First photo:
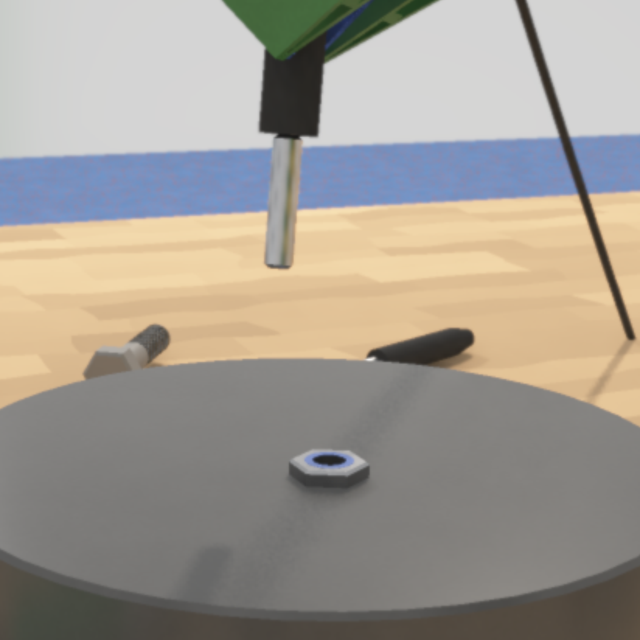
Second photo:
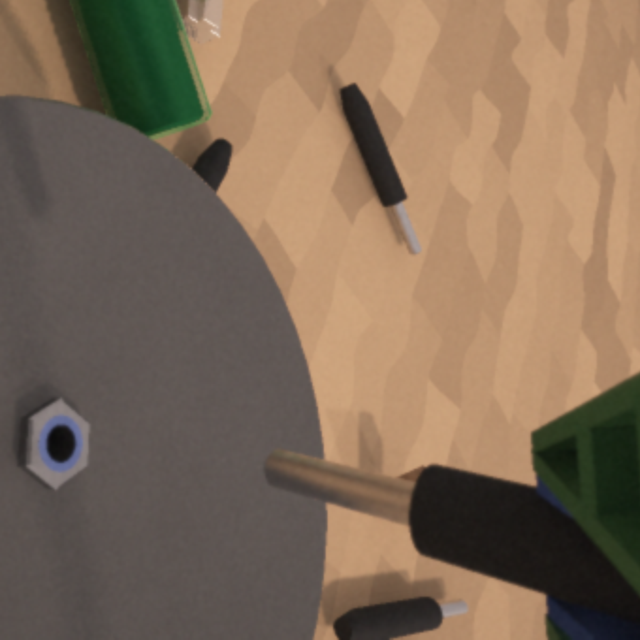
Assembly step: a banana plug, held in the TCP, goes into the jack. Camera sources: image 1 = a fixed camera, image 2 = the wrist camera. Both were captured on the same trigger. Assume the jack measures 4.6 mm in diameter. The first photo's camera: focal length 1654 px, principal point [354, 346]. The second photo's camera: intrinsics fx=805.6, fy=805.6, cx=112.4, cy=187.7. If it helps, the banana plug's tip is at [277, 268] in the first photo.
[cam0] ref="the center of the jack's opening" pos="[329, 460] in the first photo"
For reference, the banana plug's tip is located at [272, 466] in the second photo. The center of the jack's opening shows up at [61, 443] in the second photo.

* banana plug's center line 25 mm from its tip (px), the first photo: [292, 82]
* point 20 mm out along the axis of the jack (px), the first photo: [332, 316]
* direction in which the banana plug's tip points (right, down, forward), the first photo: [-0.08, 0.99, 0.10]
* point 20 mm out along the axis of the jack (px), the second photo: [173, 446]
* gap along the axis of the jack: 24.8 mm
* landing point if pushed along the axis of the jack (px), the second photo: [122, 459]
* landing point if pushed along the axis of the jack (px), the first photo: [275, 442]
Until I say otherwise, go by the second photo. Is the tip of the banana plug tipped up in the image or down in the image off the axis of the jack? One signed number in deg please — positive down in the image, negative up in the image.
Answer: -10
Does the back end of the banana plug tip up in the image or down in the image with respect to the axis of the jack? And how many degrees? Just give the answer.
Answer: down, 10 degrees
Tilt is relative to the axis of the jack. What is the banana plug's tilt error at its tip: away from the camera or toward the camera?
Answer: The tip is off by 3° toward the camera.
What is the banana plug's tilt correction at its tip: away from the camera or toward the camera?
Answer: The tip needs 3° away from the camera.
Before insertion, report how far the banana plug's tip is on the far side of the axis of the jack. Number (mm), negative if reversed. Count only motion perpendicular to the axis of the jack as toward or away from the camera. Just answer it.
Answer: 10.2
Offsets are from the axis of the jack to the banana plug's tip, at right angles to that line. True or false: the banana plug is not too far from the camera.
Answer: False
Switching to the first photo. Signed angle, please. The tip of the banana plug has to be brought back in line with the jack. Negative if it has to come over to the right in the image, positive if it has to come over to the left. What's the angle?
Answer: -3°
